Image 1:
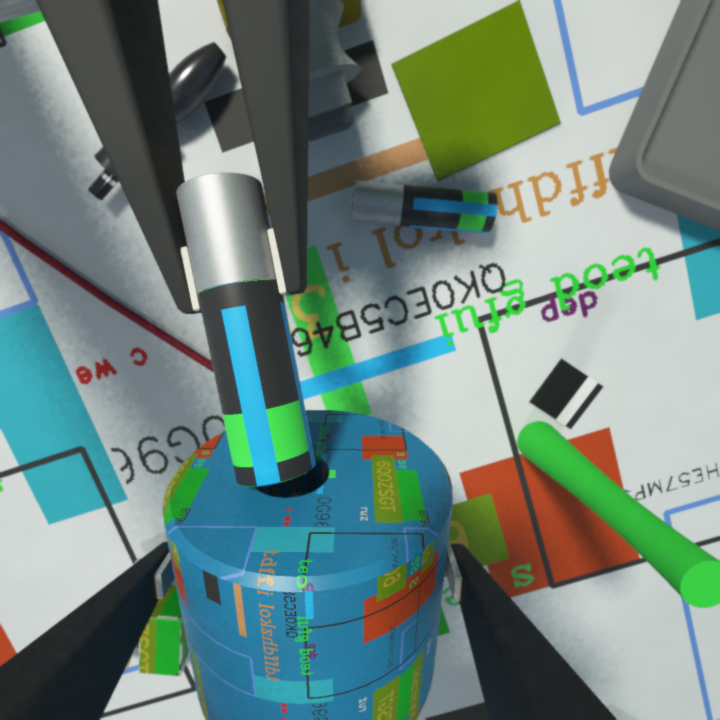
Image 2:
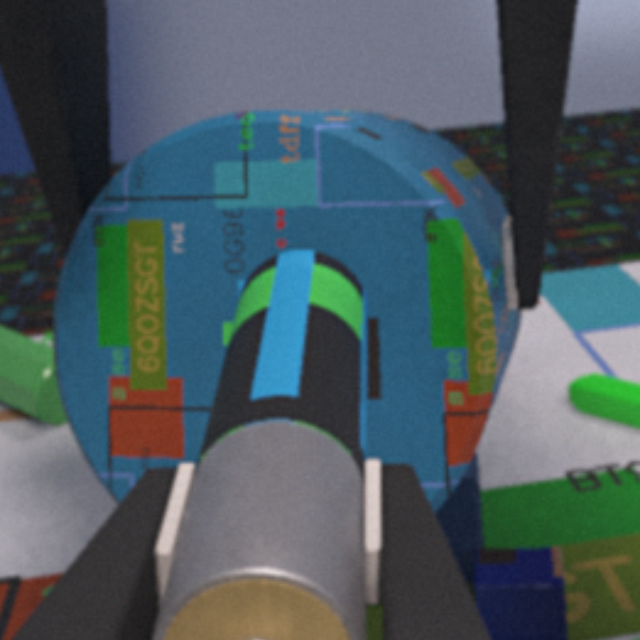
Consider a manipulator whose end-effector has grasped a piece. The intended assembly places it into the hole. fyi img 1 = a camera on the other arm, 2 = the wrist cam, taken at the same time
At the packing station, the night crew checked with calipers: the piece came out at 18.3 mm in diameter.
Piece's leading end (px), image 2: (303, 308)
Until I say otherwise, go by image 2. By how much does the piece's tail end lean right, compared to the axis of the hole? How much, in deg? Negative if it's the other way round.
11
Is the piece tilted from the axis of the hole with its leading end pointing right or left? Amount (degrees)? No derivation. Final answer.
11° left
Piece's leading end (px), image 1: (277, 472)
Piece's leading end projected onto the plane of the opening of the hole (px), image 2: (309, 304)
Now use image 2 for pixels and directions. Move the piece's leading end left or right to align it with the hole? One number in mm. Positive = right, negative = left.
-2.2
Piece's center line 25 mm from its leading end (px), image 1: (255, 366)
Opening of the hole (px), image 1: (290, 472)
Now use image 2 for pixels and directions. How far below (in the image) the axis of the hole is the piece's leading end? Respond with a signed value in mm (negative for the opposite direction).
-4.7
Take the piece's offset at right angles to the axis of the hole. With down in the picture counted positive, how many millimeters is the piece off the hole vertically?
-4.7 mm
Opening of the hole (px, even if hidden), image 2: (294, 336)
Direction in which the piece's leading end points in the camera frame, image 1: [0.18, 0.98, 0.08]
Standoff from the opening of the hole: 3.2 mm
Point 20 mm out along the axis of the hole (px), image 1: (286, 398)
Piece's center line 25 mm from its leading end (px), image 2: (290, 404)
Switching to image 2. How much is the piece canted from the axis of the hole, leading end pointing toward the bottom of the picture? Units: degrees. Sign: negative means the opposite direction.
-17
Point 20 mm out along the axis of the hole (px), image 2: (251, 367)
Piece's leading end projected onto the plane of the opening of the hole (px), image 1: (277, 484)
